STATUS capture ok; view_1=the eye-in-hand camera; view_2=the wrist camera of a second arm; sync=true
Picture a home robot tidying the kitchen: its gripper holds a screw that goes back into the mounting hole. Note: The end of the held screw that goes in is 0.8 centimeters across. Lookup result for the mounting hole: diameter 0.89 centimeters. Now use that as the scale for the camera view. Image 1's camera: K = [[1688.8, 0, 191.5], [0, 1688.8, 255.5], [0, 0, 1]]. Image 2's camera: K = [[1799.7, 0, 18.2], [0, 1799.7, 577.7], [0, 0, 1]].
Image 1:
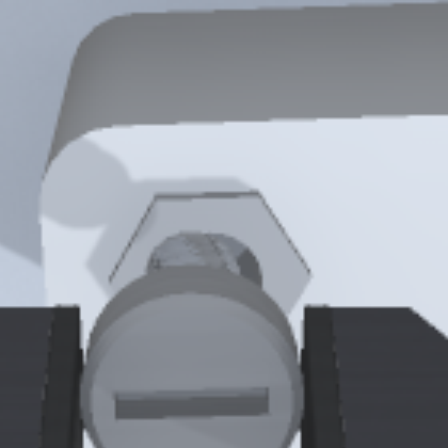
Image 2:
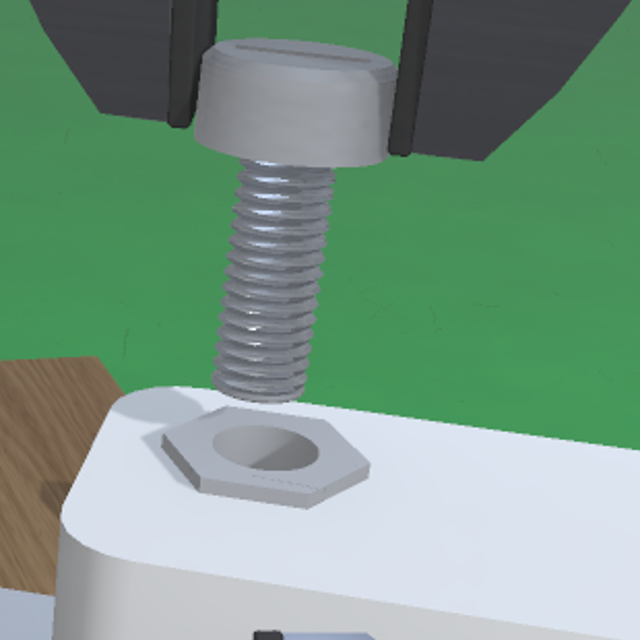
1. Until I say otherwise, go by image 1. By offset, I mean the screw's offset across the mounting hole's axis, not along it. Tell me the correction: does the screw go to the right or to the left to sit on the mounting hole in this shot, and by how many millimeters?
To the right, 1.5 millimeters

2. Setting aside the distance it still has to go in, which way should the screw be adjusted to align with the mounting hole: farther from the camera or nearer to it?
Farther

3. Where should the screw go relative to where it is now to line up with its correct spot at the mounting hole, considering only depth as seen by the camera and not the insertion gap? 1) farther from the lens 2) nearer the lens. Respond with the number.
1

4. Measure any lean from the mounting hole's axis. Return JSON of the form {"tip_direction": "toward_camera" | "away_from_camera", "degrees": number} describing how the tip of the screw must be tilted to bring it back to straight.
{"tip_direction": "toward_camera", "degrees": 4}

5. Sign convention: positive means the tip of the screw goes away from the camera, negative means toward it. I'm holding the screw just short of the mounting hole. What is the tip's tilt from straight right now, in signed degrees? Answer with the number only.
4

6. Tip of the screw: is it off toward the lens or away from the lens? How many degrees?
Away from the lens, 4°
